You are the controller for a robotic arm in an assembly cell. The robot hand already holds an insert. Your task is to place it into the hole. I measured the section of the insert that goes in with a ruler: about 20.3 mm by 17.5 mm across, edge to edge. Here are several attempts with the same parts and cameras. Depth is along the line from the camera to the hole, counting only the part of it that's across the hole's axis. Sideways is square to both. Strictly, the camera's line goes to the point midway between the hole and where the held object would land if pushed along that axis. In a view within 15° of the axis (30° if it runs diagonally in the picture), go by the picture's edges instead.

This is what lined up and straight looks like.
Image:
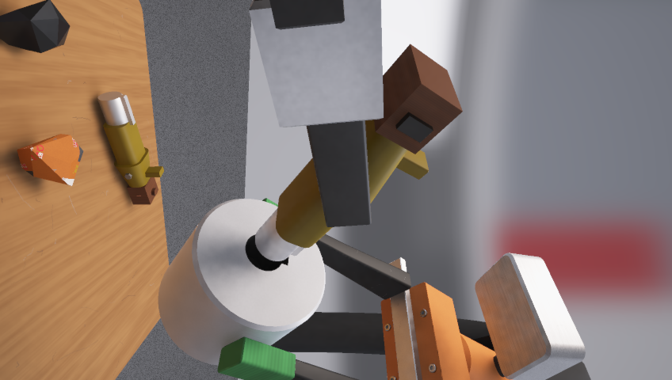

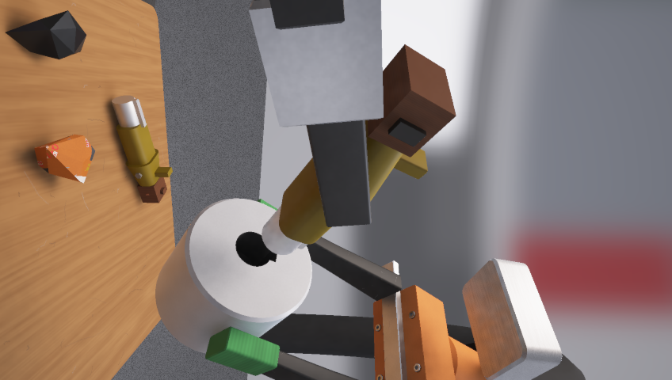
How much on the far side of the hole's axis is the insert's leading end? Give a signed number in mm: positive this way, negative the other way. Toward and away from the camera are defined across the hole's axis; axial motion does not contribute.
-1.1
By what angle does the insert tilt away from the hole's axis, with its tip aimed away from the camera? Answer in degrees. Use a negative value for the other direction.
4
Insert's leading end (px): (279, 237)
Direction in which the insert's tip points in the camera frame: [-0.52, 0.53, 0.67]

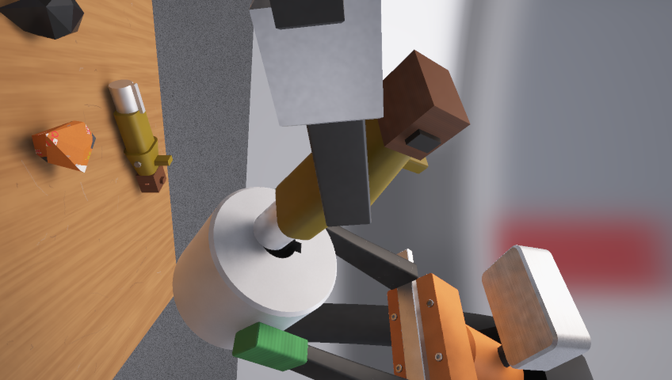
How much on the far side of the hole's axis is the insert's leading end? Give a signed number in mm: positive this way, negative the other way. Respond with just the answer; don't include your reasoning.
-3.2
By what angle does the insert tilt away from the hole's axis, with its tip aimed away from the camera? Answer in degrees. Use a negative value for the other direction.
3
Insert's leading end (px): (270, 232)
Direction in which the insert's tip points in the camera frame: [-0.59, 0.48, 0.64]

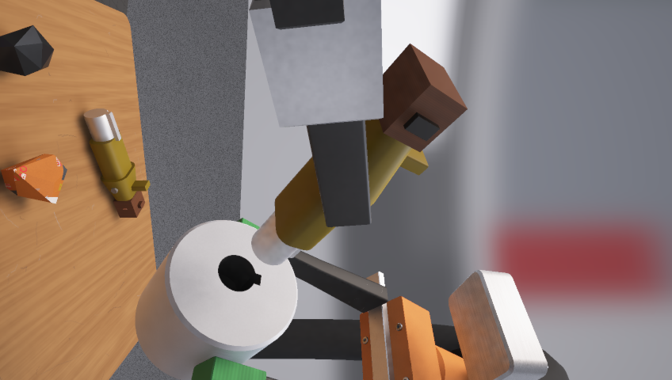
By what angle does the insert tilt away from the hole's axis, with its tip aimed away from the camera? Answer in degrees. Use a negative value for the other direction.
-3
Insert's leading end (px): (268, 248)
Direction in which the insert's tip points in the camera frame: [-0.59, 0.59, 0.55]
